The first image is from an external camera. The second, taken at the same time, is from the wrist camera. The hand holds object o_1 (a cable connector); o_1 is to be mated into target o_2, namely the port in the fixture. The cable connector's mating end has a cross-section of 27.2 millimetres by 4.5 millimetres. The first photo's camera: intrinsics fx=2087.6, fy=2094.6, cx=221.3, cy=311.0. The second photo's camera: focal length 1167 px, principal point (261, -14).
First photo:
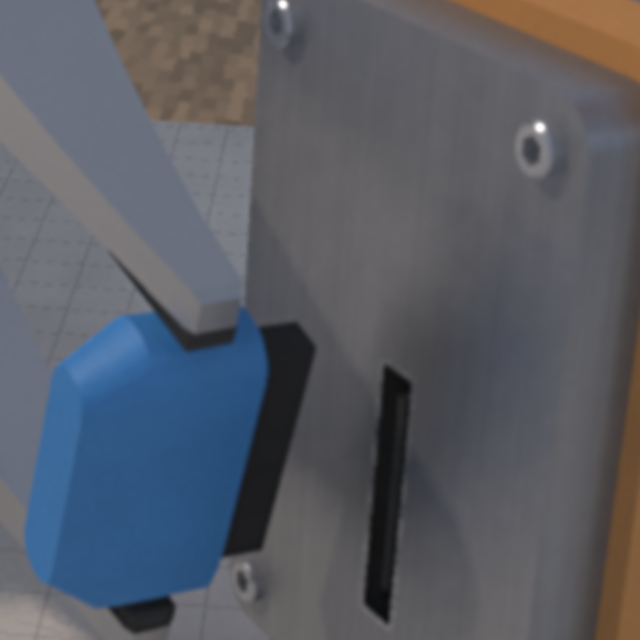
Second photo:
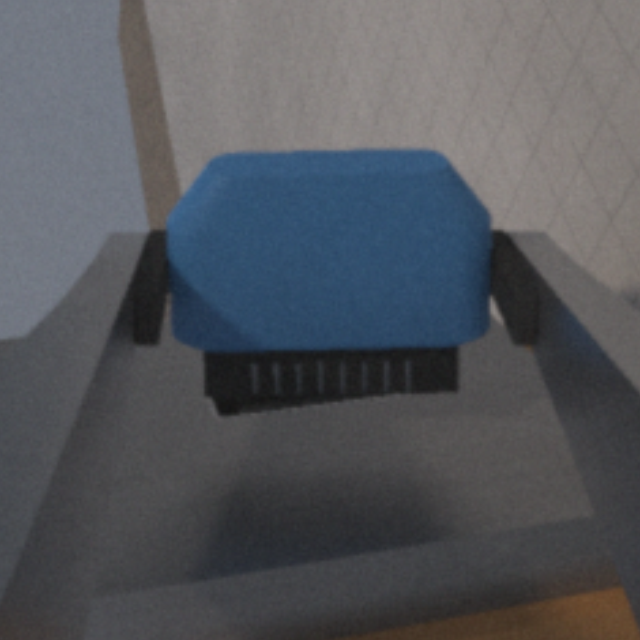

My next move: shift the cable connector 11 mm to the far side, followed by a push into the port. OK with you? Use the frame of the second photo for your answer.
Not yet. Swing the cable connector's rear end 3° to the far side, pivoting on its leading end. Twist it 14° counterclockwise, as seen from its rear end. Then make that move, and guide it straight in.
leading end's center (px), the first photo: (280, 439)
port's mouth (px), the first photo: (386, 497)
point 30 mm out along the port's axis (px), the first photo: (122, 561)
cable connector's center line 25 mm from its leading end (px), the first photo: (56, 475)
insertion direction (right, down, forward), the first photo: [0.87, -0.16, 0.47]
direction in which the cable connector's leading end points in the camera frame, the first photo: [0.88, -0.11, 0.46]
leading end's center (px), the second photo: (330, 385)
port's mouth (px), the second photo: (329, 392)
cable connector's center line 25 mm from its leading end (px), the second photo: (327, 167)
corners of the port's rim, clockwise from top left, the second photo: (210, 396), (430, 368), (446, 388), (219, 418)
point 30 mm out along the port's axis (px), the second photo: (331, 147)
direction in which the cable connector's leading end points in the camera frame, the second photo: [0.02, 0.98, 0.20]
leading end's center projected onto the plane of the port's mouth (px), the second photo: (330, 441)
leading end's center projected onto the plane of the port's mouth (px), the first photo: (334, 427)
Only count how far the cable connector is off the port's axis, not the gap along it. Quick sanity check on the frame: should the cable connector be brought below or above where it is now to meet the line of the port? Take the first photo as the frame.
Below
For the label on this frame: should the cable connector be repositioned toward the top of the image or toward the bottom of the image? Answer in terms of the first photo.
Bottom
